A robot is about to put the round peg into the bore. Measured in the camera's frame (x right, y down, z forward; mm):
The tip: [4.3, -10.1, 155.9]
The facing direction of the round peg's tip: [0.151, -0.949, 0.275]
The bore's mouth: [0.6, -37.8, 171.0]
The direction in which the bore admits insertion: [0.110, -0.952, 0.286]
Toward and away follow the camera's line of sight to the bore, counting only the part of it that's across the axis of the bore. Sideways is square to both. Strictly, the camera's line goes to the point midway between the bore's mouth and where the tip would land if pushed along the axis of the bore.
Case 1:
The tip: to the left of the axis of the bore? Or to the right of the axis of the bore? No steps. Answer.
right
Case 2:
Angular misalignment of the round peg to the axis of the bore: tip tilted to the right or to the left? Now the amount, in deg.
right, 2 deg
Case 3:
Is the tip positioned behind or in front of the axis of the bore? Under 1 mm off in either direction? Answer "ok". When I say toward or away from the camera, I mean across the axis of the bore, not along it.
in front
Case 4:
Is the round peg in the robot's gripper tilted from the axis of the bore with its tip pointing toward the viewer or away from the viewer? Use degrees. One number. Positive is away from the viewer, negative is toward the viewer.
-1
